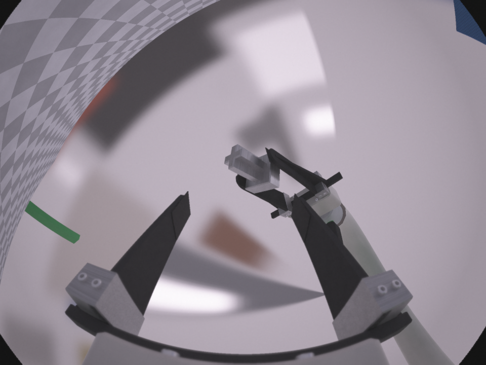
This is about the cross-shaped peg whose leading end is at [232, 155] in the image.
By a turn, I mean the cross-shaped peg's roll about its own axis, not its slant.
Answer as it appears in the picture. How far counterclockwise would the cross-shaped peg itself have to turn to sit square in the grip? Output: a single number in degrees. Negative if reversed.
20
